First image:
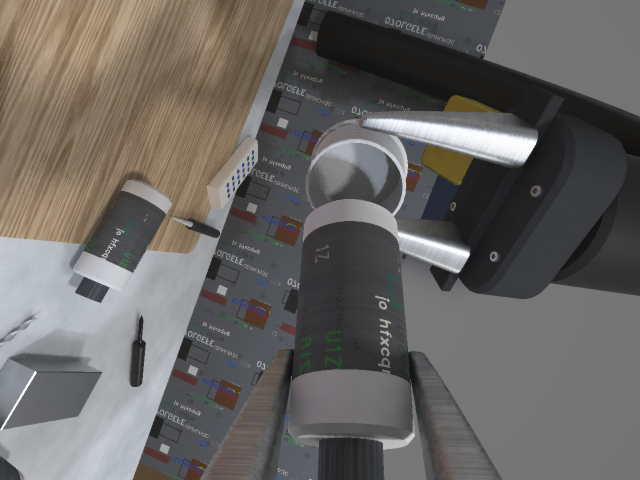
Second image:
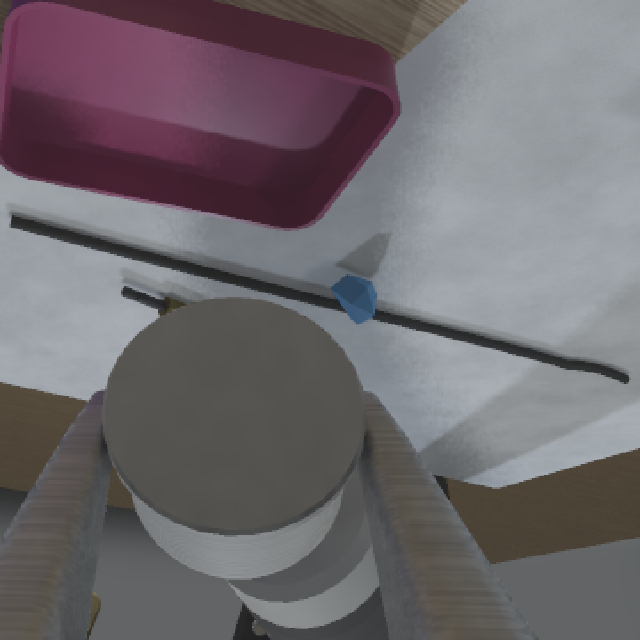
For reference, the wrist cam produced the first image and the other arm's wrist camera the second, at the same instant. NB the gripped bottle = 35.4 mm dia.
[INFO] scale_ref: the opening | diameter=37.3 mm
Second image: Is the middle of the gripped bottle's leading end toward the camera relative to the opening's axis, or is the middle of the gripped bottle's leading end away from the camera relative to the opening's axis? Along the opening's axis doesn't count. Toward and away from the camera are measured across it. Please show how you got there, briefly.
The second image: leading end at (286, 504), opening at (235, 465)
The first image: leading end at (350, 225), opening at (354, 188)
Let g be the gap along the axis, d the offset away from the second image's camera, and s the offset to the right in the second image
s ≈ 9.9 mm
In the second image it looks 7.5 mm out along the axis: 0.42 g - 0.9 d + 0.07 s = 7.5
In the first image it looks 0.8 mm across the axis (right is positive): -0.99 d - 0.1 s = 0.8
Solving: g = 12.3 mm, d = -1.8 mm
So: toward
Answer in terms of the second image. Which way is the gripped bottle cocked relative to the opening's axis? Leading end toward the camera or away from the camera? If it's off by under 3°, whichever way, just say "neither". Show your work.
Leading end at (286, 504)
50 mm back along its center line: (364, 631)
If it were straight, that would be at (280, 588)
The difference has a component of 42.1 px toward the camera
At about 4.65 px/mm, that's 42.1 / 4.65 = 9.1 mm
Its rear end leans asin(9.1 / 50) = 10° that way, so its leading end points away from the camera
So: away
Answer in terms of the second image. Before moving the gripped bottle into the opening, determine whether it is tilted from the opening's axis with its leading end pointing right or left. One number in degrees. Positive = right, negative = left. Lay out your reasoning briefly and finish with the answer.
Leading end at (286, 504)
50 mm back along its center line: (364, 631)
If it were straight, that would be at (280, 588)
The difference has a component of 81.3 px right
At about 4.31 px/mm, that's 81.3 / 4.31 = 18.9 mm
Its rear end leans asin(18.9 / 50) = 22° that way, so its leading end points left
So: -22
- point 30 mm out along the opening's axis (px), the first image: (347, 225)
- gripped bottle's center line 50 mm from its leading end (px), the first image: (350, 353)
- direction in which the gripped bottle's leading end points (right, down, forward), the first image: [0.04, -0.83, 0.56]
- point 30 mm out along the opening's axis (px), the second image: (238, 527)
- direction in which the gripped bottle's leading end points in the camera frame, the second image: [-0.43, -0.77, -0.47]
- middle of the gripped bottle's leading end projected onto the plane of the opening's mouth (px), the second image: (288, 478)
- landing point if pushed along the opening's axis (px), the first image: (352, 211)
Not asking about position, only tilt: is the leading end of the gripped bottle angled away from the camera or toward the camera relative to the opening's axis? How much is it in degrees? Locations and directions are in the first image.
toward, 23°
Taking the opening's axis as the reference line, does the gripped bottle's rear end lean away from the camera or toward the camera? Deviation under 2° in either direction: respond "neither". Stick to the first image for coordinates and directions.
away
